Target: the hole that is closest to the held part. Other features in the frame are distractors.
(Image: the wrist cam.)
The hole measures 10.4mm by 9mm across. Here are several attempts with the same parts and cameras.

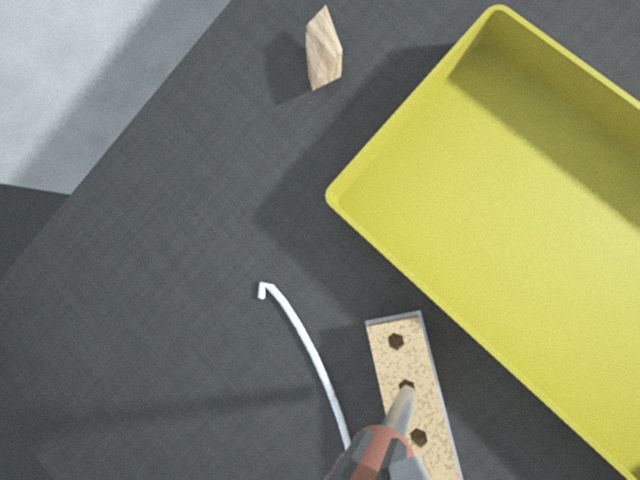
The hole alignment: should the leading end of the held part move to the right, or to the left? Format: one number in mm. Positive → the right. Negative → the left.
0
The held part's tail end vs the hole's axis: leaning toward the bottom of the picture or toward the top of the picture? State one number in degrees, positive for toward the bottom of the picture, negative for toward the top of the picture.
-2
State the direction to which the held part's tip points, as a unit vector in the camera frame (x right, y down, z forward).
[0.33, 0.16, 0.93]
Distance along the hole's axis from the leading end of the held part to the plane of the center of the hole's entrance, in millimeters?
Unclear when looking along the axis: roughly 0 to 17 mm. A look from the side would help.

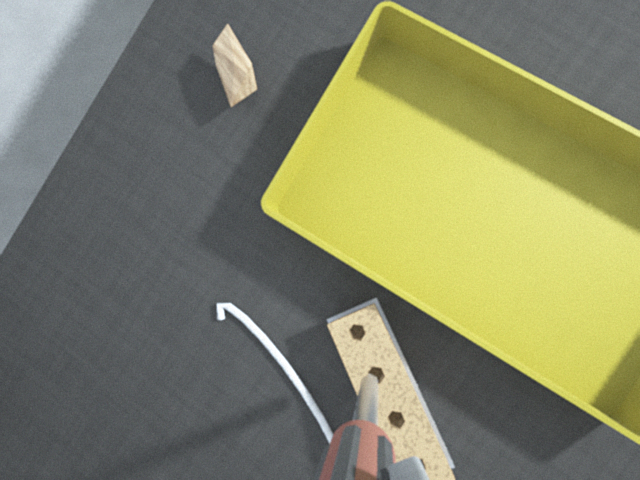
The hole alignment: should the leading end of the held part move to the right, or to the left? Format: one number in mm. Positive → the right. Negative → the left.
3
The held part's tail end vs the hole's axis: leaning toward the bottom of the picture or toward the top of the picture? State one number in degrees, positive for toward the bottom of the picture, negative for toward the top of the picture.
0
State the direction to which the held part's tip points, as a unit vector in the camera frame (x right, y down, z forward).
[0.17, 0.12, 0.98]
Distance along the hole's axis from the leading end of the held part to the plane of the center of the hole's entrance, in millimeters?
Unclear when looking along the axis: roughly 0 to 17 mm. A look from the side would help.

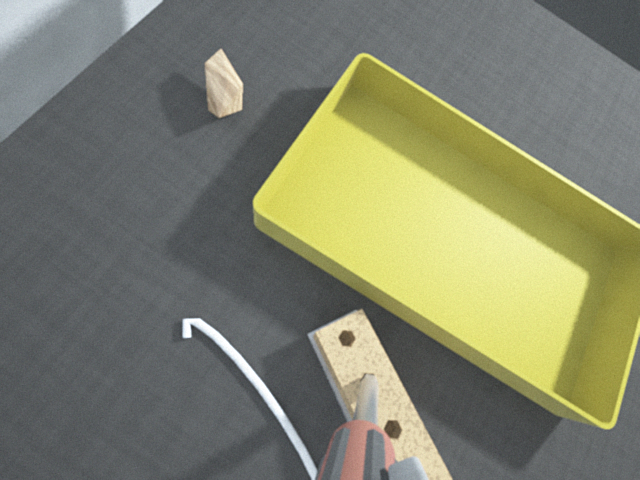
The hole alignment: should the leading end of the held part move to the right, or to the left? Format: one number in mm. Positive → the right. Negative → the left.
0
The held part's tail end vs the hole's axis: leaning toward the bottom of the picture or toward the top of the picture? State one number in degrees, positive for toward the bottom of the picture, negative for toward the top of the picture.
14
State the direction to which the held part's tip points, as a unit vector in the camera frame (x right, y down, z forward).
[0.17, 0.12, 0.98]
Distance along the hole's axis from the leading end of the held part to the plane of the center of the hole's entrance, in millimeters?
Unclear when looking along the axis: roughly 0 to 7 mm. A look from the side would help.

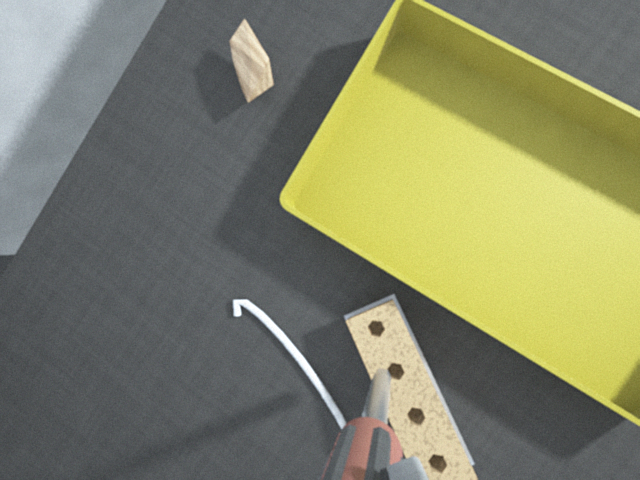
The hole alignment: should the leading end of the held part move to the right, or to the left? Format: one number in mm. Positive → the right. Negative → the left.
7
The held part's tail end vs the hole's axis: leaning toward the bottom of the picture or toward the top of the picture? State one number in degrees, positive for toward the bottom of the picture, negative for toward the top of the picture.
2
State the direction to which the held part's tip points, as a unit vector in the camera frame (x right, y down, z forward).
[0.23, 0.10, 0.97]
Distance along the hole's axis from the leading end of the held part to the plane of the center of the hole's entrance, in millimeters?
Unclear when looking along the axis: roughly 0 to 18 mm. A look from the side would help.
